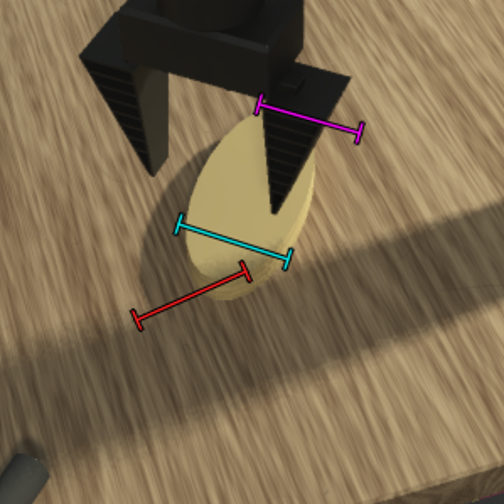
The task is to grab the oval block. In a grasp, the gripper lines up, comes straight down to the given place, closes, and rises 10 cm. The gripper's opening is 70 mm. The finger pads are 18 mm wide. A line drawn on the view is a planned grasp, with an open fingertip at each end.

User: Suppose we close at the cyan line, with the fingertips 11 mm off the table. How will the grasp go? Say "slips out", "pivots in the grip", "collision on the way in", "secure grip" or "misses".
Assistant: secure grip
